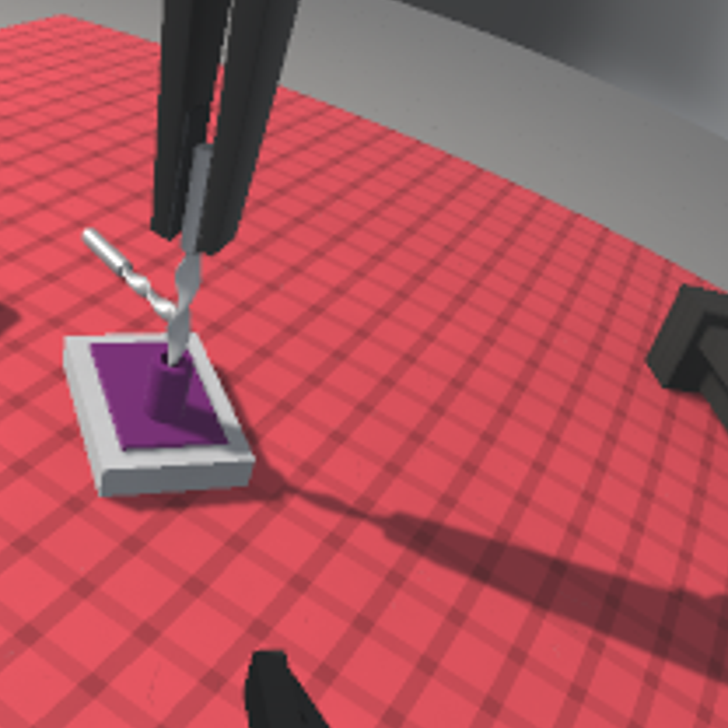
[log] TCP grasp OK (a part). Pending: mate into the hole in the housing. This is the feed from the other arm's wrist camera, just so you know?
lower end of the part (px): (173, 358)
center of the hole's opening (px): (173, 359)
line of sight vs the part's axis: 54 degrees
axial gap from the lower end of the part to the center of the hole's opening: 0.2 mm
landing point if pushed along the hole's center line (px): (173, 359)
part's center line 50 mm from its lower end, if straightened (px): (200, 210)
